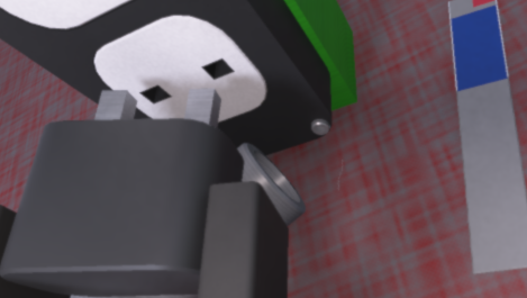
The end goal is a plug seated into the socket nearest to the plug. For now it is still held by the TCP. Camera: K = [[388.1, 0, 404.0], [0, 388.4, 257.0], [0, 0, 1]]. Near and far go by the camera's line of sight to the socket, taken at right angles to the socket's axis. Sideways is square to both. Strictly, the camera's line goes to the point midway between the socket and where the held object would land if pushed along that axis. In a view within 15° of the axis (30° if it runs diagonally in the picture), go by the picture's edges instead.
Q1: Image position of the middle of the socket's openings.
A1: (186, 82)
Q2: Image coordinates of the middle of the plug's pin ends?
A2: (163, 93)
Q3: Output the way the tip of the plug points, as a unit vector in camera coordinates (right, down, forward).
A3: [-0.02, -0.95, 0.31]
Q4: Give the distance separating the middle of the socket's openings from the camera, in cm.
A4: 13.5 cm
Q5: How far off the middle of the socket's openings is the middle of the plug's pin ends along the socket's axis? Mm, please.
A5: 10 mm
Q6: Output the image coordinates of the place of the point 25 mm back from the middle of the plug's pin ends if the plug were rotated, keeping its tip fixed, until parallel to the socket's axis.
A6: (148, 174)
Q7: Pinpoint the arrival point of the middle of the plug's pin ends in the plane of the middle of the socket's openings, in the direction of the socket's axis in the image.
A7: (168, 66)
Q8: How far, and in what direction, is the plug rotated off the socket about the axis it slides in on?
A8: 18 degrees clockwise
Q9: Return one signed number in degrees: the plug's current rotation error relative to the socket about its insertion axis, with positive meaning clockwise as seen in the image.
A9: 18
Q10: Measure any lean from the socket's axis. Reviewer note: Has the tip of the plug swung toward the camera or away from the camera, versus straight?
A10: The tip has swung 6° toward the camera.
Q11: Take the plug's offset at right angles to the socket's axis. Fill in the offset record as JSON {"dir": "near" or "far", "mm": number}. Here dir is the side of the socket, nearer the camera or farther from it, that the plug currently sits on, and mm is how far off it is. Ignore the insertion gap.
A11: {"dir": "near", "mm": 4}
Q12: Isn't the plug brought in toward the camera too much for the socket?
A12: Yes
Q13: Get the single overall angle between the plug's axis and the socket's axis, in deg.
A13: 6
